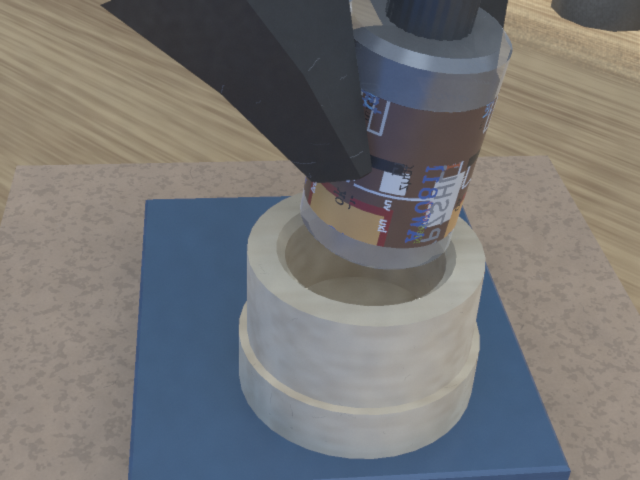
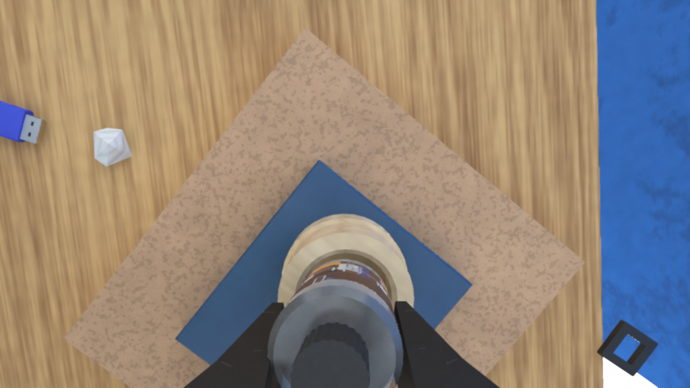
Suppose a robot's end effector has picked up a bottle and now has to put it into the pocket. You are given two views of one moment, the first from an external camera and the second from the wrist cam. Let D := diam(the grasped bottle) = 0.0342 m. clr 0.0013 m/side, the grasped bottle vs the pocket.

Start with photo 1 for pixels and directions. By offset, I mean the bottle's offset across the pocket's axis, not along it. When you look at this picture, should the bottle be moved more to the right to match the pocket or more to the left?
left
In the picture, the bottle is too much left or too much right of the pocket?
Too much right
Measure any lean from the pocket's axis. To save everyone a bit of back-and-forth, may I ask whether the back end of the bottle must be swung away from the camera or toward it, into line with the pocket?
Away
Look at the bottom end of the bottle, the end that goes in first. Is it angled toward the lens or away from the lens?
away
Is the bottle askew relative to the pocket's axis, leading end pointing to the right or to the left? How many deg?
Left, 8°
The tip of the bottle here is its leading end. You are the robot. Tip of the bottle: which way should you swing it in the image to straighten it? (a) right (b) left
a
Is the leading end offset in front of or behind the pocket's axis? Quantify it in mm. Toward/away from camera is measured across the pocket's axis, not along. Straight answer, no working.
0.0 mm
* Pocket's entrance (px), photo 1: (366, 248)
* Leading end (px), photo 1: (374, 225)
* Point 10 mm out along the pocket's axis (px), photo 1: (369, 211)
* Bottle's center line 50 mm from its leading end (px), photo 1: (428, 20)
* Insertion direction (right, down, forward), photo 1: [-0.04, 0.81, 0.58]
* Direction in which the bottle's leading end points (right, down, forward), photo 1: [-0.17, 0.78, 0.61]
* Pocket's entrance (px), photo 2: (346, 300)
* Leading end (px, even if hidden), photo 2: (344, 303)
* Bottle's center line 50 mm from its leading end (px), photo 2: (334, 356)
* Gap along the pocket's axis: 6.5 mm
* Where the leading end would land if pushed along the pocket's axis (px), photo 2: (344, 297)
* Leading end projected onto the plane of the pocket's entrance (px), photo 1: (371, 248)
